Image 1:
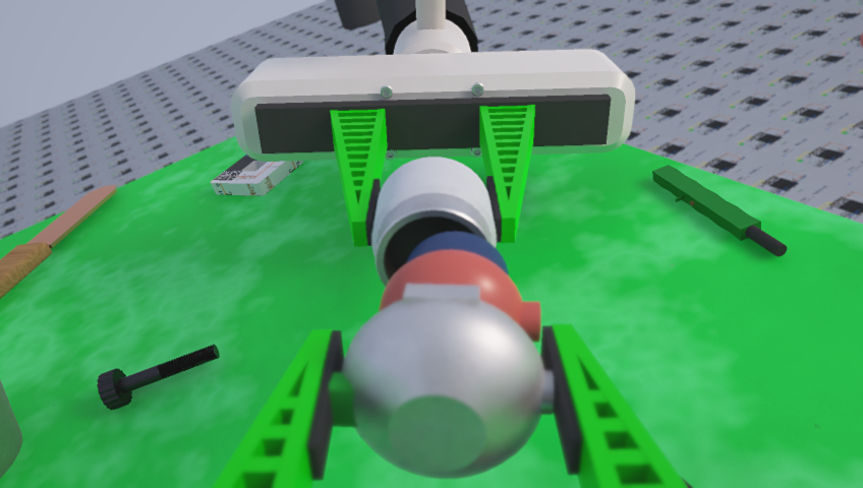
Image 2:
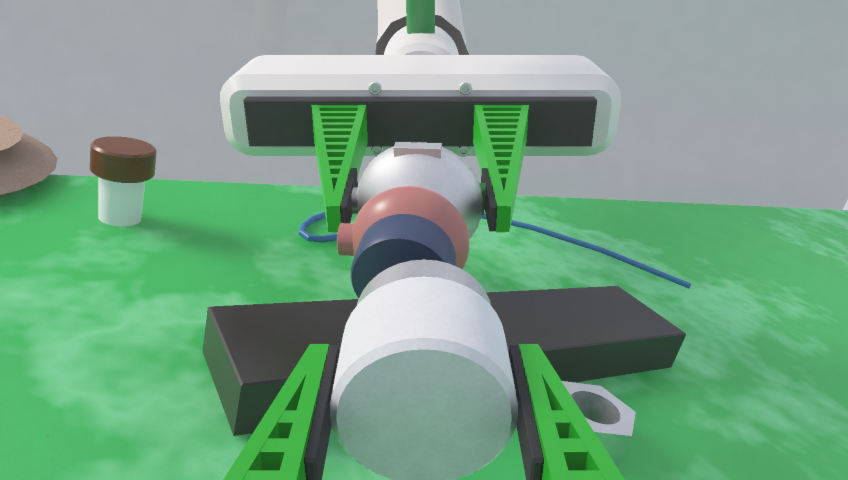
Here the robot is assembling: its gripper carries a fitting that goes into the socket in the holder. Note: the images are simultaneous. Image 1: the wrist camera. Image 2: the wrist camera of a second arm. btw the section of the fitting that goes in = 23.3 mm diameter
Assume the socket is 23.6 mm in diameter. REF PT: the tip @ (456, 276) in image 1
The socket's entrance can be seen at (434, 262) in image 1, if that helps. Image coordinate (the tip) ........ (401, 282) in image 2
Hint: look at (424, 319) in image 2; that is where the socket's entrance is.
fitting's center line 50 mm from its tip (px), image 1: (437, 429)
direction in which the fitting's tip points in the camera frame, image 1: [0.09, -0.43, 0.90]
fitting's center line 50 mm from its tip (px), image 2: (422, 187)
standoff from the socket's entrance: 11 mm
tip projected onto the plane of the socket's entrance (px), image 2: (399, 309)
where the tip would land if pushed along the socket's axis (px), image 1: (455, 252)
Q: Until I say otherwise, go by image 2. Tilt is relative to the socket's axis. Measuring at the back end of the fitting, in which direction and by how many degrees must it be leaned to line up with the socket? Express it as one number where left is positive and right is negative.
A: +5°
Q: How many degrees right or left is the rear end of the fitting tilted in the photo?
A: 5° right.
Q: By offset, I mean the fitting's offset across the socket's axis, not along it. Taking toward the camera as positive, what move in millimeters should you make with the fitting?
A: -2 mm
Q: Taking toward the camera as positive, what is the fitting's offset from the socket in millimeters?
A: 2 mm
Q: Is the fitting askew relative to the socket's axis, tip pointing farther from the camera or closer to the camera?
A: farther
